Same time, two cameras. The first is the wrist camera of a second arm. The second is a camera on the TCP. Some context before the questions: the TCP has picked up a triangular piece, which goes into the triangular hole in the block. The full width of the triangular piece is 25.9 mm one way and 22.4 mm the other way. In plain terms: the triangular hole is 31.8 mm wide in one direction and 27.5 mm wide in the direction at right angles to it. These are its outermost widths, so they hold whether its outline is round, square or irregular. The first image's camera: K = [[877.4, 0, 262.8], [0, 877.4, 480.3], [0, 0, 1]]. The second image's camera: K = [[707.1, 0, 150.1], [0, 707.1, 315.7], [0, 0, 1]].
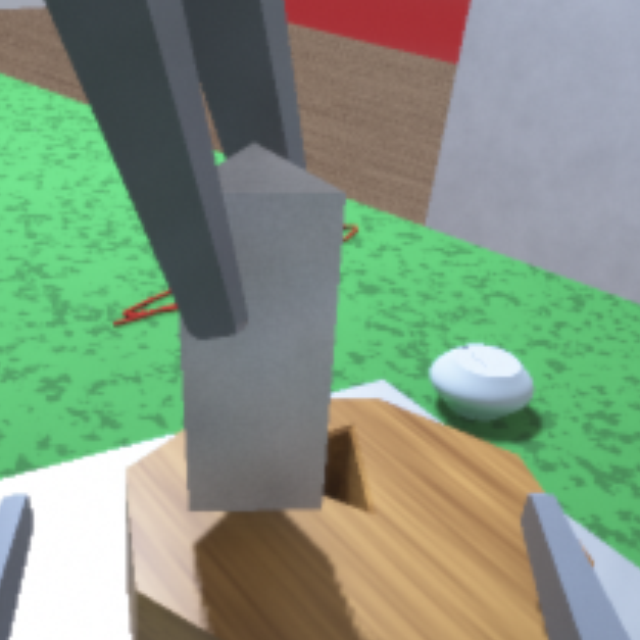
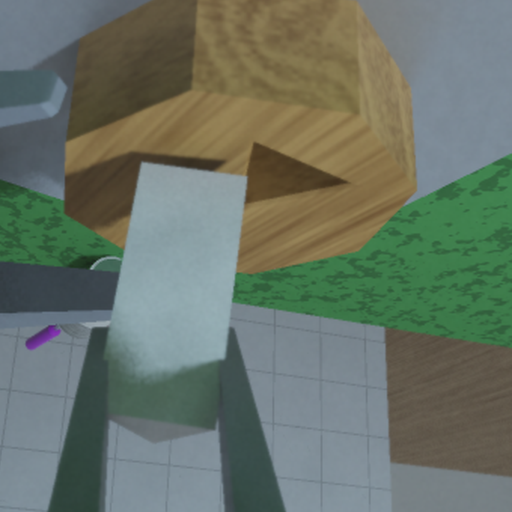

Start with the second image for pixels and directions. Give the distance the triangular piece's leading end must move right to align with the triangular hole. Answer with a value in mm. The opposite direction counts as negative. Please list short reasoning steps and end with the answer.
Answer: Leading end at [192, 186], triangular hole at [280, 181]
Gap along the axis ≈ 6.2 mm
Pushed straight in, it lands at [193, 165]
Its miss has a component of 87.5 px left
Scale that way ≈ 3.91 px/mm
Offset = 87.5 / 3.91 = 22.4 mm
Final answer: 22.4

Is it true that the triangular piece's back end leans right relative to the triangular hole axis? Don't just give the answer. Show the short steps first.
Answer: Leading end at [192, 186]
50 mm back along its center line: [162, 373]
If it were straight, that would be at [180, 378]
The difference has a component of 17.3 px left
At about 4.4 px/mm, that's 17.3 / 4.4 = 3.9 mm
Its back end leans asin(3.9 / 50) = 4° that way, so its leading end points right
Final answer: no

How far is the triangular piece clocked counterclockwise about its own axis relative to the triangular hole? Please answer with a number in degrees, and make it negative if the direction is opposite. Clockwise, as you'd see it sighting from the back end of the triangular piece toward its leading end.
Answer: 30

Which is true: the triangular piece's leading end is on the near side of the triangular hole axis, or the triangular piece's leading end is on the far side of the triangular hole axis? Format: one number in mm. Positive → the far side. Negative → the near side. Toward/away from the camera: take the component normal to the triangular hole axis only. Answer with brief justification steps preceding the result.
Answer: The second image: leading end at [192, 186], triangular hole at [280, 181]
The first image: leading end at [254, 486], triangular hole at [319, 464]
Let g be the gap along the axis, d the offset away from the second image's camera, and s the offset to the right in the second image
s ≈ -22.4 mm
In the second image it looks 0.8 mm out along the axis: 0.86 g + 0.51 d + 0.04 s = 0.8
In the first image it looks -12.3 mm across the axis (right is positive): 0.97 d + 0.24 s = -12.3
Solving: g = 6.2 mm, d = -7.1 mm
Final answer: -7.1
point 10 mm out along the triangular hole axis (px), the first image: [325, 426]
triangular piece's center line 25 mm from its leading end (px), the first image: [255, 380]
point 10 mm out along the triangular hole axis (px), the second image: [280, 215]
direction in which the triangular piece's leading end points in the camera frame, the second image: [0.16, -0.91, 0.38]
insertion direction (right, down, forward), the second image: [0.07, -0.94, 0.34]
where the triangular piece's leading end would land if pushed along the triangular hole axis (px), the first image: [251, 510]
